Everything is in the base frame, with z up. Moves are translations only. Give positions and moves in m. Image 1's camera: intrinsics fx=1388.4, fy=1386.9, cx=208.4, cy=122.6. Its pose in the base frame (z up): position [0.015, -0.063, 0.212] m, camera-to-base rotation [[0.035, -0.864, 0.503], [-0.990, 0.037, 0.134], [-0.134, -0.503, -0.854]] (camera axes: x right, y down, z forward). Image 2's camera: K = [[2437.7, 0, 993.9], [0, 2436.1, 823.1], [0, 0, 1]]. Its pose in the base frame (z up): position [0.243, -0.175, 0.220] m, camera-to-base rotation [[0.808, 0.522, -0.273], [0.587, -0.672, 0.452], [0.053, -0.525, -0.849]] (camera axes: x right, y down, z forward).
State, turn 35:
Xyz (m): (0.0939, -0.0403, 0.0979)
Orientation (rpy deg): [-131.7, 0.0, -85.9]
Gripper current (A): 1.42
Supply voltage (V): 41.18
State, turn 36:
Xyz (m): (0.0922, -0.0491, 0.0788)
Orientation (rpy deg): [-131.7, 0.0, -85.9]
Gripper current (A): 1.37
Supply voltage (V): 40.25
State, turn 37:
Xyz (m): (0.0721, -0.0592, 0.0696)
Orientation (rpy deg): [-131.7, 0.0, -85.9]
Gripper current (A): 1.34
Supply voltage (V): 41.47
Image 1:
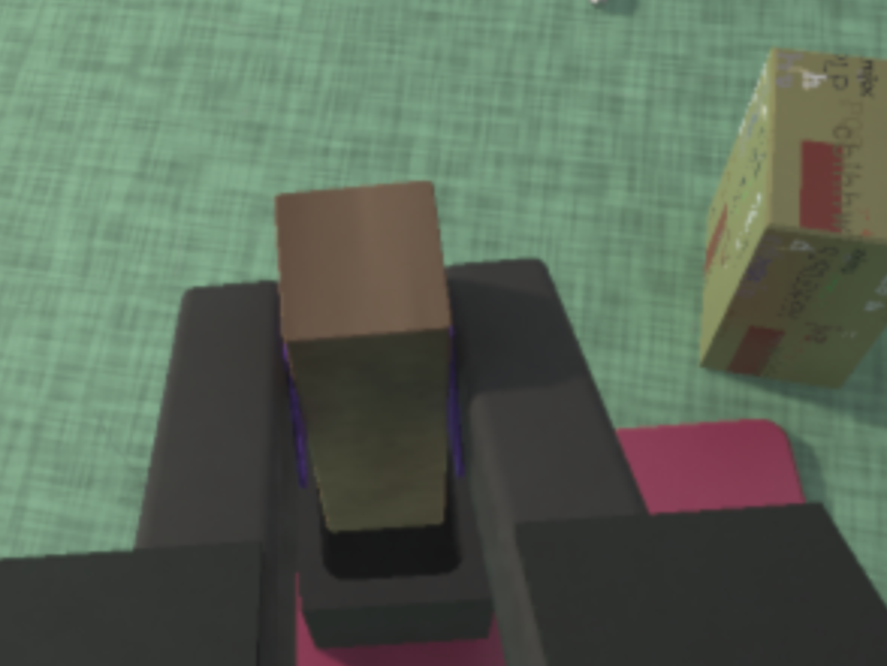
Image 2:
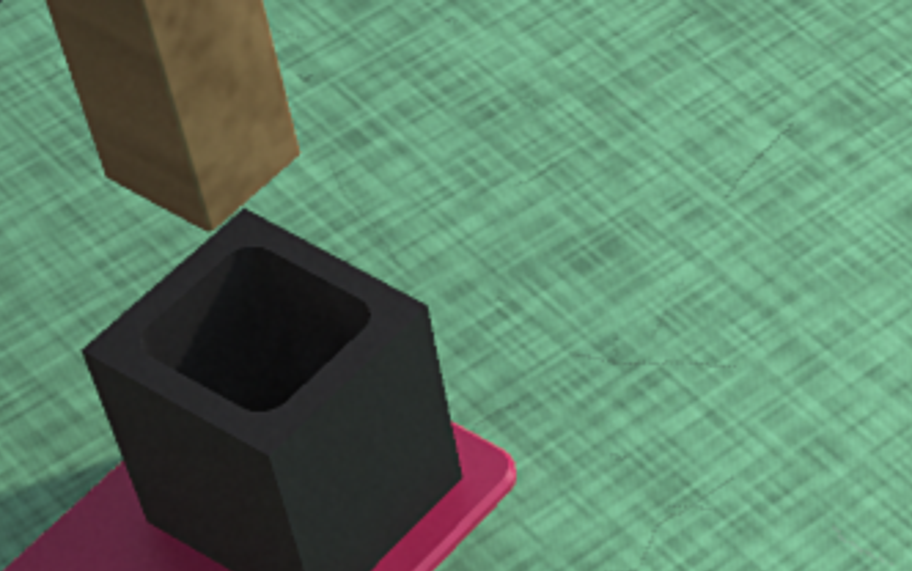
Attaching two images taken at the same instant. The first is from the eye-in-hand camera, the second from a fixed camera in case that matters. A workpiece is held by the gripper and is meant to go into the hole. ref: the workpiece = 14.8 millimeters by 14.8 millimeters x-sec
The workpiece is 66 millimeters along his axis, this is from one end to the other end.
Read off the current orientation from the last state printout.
[-131.7, 0.0, -85.9]
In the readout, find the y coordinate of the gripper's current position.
-0.0592
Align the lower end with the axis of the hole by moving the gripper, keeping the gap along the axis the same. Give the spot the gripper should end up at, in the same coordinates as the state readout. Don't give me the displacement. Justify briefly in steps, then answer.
Now at (0.0721, -0.0592, 0.0696)
Move by (0.0016, -0.0005, 0.0000)
x: 0.0721 + 0.0016 = 0.0737
y: -0.0592 - 0.0005 = -0.0597
z: 0.0696 + 0.0000 = 0.0696
Answer: (0.0737, -0.0597, 0.0696)
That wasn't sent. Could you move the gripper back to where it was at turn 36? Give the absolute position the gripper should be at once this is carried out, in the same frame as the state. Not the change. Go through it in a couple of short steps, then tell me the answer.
Now at (0.0721, -0.0592, 0.0696)
Move by (0.0201, 0.0101, 0.0092)
x: 0.0721 + 0.0201 = 0.0922
y: -0.0592 + 0.0101 = -0.0491
z: 0.0696 + 0.0092 = 0.0788
Answer: (0.0922, -0.0491, 0.0788)
